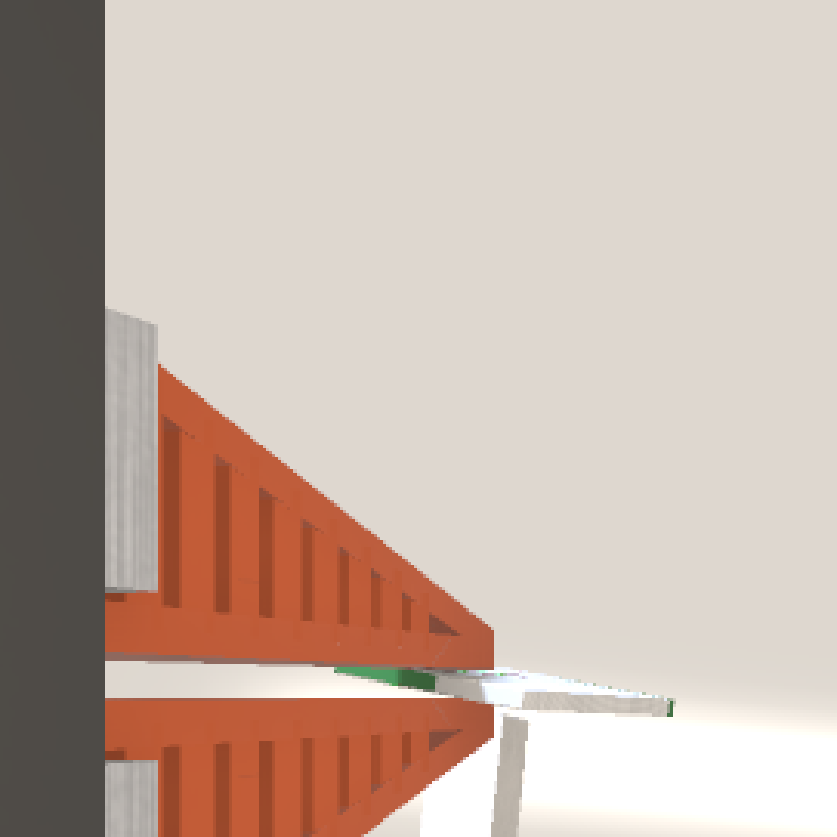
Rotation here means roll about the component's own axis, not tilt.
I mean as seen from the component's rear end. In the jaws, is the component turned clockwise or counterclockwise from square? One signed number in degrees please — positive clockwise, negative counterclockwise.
9
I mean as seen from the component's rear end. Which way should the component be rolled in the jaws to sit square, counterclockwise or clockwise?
Counterclockwise
